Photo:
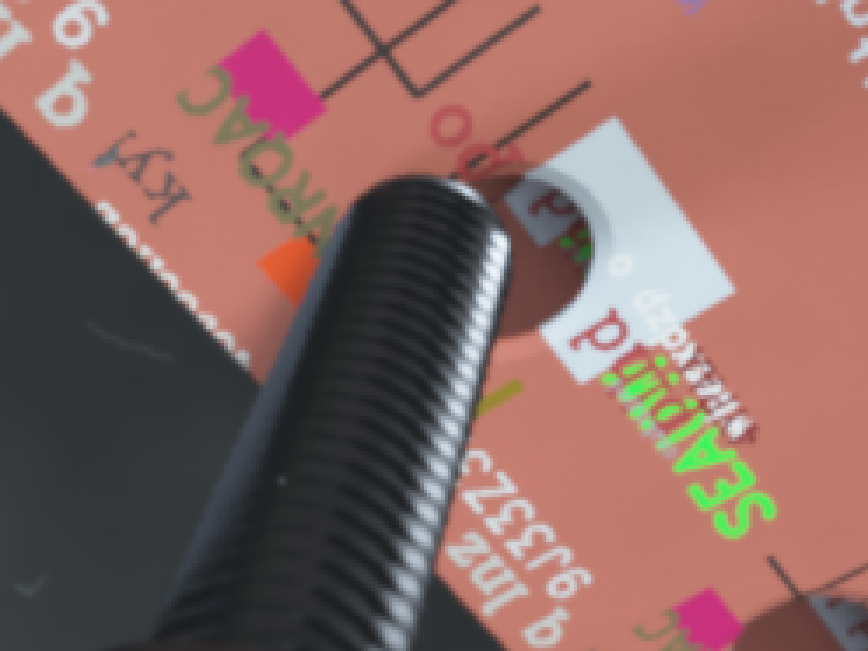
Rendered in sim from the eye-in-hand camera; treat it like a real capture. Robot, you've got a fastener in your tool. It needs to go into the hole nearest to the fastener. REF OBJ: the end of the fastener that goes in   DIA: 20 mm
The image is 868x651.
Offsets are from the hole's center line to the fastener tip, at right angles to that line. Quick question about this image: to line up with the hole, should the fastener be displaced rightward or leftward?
It should be displaced rightward.

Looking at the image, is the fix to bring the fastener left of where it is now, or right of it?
The fix is to bring it right.

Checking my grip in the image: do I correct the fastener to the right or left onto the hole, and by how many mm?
Right, 7.8 mm

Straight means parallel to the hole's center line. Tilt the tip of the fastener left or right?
Left

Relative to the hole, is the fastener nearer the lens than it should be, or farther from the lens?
Nearer

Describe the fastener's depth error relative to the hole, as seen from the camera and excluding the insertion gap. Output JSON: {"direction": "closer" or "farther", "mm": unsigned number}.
{"direction": "closer", "mm": 6.0}

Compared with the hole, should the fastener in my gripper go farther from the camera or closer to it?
It should go farther from the camera.

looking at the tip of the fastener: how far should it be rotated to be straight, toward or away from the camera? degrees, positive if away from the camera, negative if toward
-6°

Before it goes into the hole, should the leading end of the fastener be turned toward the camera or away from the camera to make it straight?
toward

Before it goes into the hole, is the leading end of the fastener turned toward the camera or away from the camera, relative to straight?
away
